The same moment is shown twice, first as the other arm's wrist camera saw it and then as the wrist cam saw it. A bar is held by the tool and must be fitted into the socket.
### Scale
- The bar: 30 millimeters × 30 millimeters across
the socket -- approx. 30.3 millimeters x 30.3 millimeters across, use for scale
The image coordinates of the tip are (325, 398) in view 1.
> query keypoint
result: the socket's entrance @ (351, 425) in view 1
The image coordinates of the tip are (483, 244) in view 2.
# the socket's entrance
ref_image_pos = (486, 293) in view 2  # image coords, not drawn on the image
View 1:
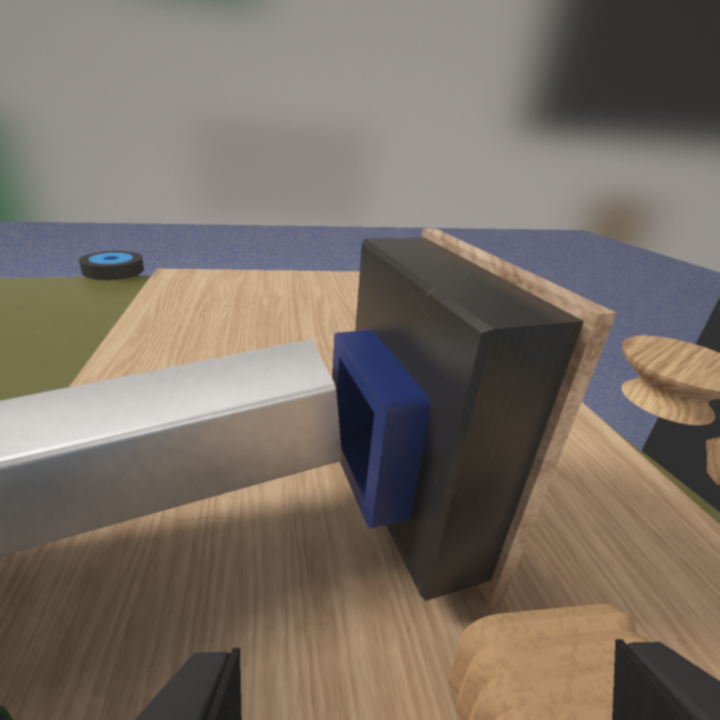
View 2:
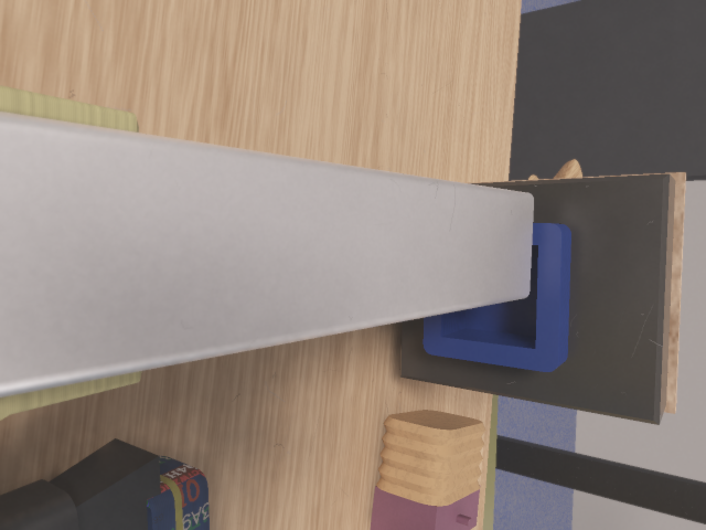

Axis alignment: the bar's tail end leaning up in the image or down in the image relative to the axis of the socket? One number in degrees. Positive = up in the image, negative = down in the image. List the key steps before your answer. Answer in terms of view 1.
Tip at (325, 398)
50 mm back along its center line: (160, 437)
If it were straight, that would be at (155, 420)
The difference has a component of 17.2 px down in the image
At about 3.5 px/mm, that's 17.2 / 3.5 = 4.9 mm
Its tail end leans asin(4.9 / 50) = 6° that way, so its tip points up in the image
Answer: -6
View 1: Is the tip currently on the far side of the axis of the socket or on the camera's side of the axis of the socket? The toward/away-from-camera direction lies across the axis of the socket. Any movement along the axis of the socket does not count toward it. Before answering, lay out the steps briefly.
View 1: tip at (325, 398), socket at (351, 425)
View 2: tip at (483, 244), socket at (486, 293)
Let g be the gap along the axis, d the offset away from view 1's camera, and s the offset downward in view 1
s ≈ -9.3 mm
In view 1 it looks 6.9 mm out along the axis: 0.96 g + 0.29 d + 0.01 s = 6.9
In view 2 it looks -14.5 mm across the axis (down is positive): -0.94 d + 0.34 s = -14.5
Solving: g = 3.6 mm, d = 12.1 mm
Answer: Far side
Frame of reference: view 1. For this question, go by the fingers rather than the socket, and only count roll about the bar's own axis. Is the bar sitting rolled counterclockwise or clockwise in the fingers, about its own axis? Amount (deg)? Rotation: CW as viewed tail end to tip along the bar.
Clockwise, 1 degree
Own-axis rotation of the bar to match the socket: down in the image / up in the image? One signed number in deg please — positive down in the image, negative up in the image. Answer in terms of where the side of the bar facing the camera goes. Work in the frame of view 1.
-1
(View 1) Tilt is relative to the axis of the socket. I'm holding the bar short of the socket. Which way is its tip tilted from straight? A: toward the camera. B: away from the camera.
A
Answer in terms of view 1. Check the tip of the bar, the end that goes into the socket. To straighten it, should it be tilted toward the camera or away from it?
Away from it
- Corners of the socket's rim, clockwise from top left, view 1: (339, 356), (374, 413), (364, 500), (334, 434)
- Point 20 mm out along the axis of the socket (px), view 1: (283, 436)
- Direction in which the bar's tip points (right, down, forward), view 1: [0.94, -0.21, 0.26]
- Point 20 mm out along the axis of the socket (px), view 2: (460, 300)
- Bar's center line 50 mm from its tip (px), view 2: (376, 245)
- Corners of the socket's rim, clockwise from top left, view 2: (442, 243), (538, 245), (535, 349), (440, 336)
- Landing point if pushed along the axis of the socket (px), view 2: (488, 244)
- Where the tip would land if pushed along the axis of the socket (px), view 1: (336, 396)
